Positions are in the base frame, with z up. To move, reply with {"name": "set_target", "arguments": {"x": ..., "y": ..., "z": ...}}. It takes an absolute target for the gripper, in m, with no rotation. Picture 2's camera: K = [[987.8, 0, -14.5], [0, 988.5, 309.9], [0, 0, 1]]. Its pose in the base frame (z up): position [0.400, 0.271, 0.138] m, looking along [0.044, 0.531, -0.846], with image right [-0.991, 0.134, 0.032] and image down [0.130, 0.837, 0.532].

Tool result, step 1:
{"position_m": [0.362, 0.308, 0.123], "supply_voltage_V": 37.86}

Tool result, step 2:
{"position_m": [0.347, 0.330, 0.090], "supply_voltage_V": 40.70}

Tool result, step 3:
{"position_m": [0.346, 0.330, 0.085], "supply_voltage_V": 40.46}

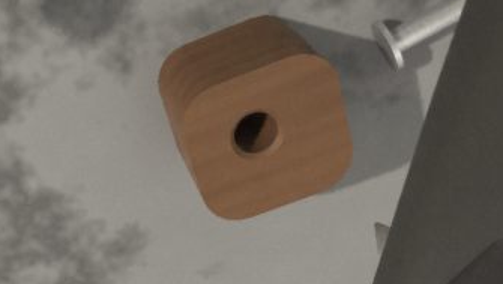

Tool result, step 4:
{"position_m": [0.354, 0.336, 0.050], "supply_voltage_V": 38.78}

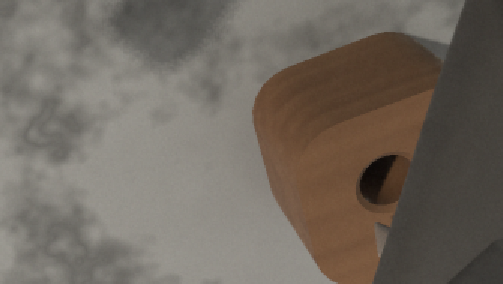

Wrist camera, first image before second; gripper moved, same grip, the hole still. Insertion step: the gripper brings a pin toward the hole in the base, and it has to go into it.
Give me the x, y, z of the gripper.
[0.354, 0.336, 0.050]
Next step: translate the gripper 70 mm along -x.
{"name": "set_target", "arguments": {"x": 0.284, "y": 0.336, "z": 0.050}}
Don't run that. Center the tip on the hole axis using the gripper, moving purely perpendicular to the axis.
{"name": "set_target", "arguments": {"x": 0.351, "y": 0.332, "z": 0.050}}
